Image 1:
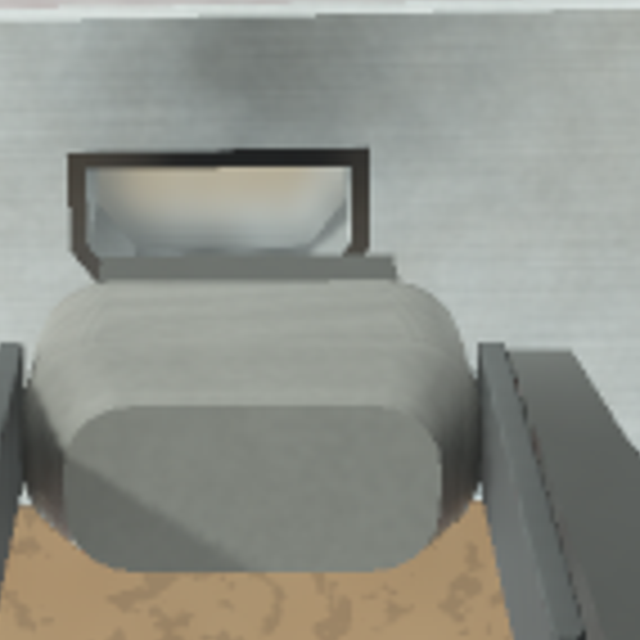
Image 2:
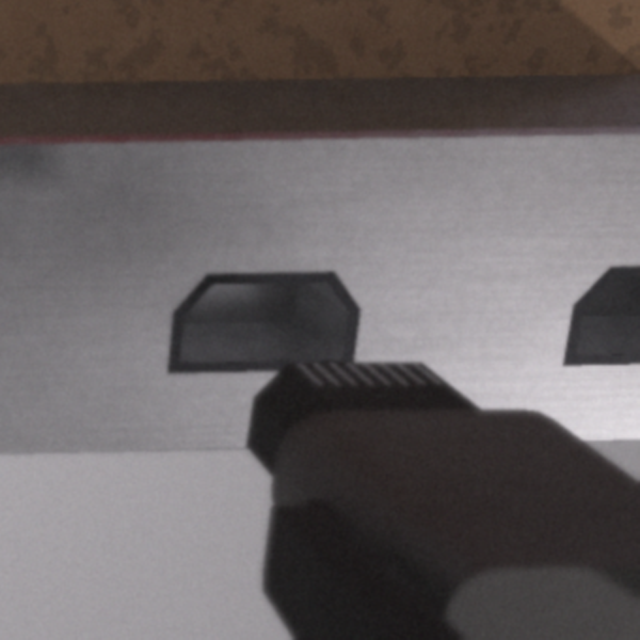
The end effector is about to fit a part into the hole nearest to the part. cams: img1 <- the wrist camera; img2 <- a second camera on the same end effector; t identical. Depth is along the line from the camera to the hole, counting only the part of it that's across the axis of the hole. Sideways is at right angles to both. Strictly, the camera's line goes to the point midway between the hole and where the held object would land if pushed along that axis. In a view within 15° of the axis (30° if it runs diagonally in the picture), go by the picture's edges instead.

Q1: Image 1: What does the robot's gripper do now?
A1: Tilt the part's back end 3° to the far side, pivoting on its tip. Move the part 1.8 mm left. Then slide it straight in.
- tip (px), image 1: (247, 322)
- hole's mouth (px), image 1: (219, 231)
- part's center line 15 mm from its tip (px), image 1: (249, 408)
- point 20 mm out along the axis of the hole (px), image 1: (215, 341)
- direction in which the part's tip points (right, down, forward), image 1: [0.03, -0.31, 0.95]
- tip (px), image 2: (345, 403)
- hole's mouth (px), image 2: (265, 322)
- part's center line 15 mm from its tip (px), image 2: (460, 510)
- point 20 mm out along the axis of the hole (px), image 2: (388, 421)
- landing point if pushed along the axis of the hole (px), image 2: (248, 322)
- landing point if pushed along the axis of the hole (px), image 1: (247, 231)
